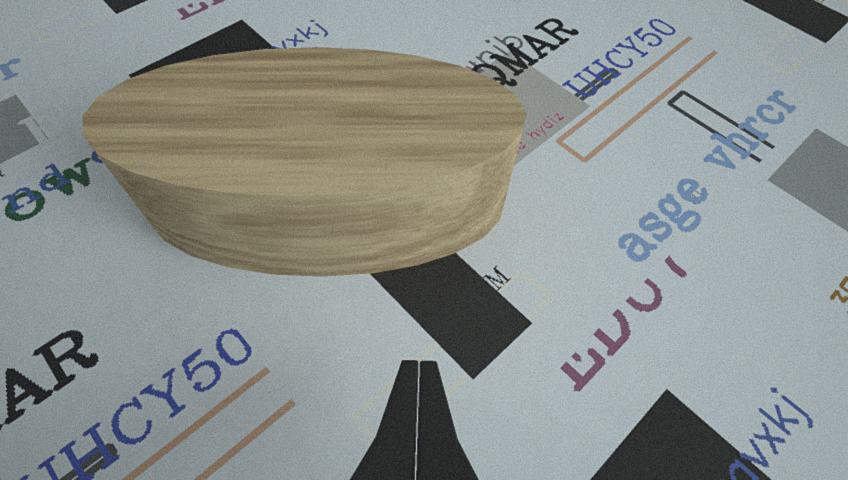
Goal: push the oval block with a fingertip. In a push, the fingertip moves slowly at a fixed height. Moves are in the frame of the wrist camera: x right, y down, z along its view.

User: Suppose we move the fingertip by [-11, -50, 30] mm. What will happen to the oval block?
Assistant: It slides, and turns counterclockwise by about 15° (seen from above).
